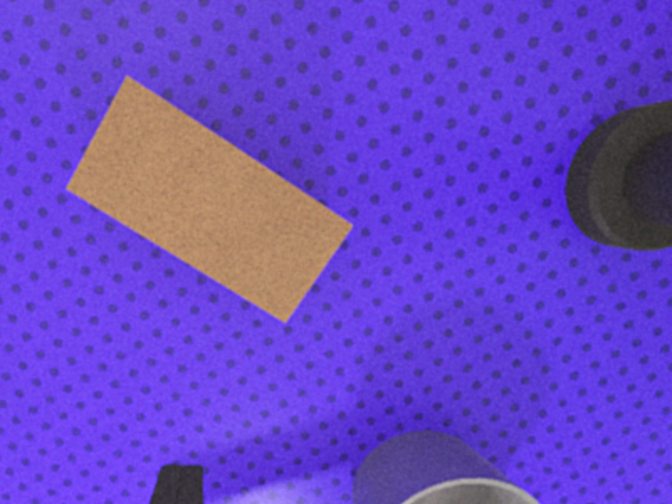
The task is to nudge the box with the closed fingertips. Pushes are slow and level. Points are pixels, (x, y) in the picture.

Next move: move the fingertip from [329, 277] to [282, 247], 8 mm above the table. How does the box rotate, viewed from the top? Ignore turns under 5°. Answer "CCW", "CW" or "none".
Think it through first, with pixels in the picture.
In the picture, it goes mostly left.
The center of mass is at [212, 204].
The push's line passes through the center of mass.
Pushing left, through the center of mass, slides it with almost no turn.
Answer: none
